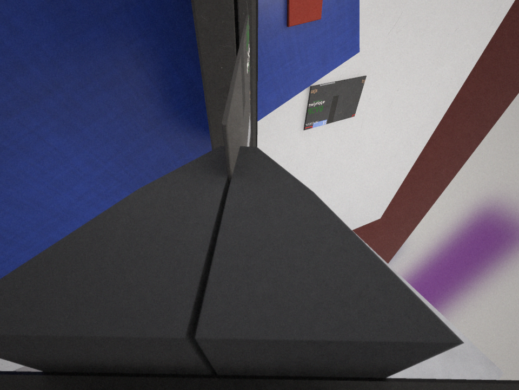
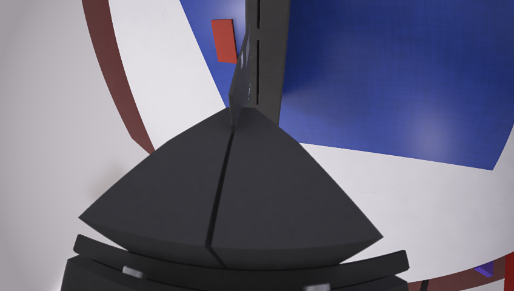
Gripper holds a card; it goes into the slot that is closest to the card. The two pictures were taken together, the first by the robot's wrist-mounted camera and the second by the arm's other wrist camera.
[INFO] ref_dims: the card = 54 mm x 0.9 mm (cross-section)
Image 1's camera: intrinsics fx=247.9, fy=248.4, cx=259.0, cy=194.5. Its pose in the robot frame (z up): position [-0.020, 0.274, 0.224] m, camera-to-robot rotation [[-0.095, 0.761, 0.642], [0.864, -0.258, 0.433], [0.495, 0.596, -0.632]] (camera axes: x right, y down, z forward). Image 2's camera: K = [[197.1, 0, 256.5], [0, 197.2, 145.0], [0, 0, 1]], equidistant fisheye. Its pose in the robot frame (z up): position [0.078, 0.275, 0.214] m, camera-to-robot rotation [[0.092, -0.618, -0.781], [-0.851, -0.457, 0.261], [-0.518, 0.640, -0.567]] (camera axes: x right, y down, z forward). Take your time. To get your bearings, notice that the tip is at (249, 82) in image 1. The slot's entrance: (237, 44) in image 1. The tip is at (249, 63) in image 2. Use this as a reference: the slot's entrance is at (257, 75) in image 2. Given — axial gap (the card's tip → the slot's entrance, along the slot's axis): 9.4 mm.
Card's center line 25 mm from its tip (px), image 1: (246, 106)
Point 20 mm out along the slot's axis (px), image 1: (235, 55)
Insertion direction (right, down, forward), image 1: [-0.02, -0.68, 0.73]
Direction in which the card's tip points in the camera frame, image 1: [0.01, -0.72, 0.70]
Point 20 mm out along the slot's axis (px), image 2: (256, 89)
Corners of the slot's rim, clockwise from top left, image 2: (257, 41), (259, 41), (258, 103), (256, 103)
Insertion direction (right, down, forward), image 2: [0.04, -0.75, 0.66]
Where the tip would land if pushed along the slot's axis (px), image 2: (250, 57)
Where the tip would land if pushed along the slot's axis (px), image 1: (249, 75)
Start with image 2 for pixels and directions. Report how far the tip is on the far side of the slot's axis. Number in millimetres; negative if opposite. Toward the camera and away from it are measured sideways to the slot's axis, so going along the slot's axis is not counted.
-13.5
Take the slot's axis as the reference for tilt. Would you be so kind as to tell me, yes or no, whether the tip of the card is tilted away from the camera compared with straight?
Yes
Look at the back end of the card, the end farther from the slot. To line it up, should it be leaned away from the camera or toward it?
Away
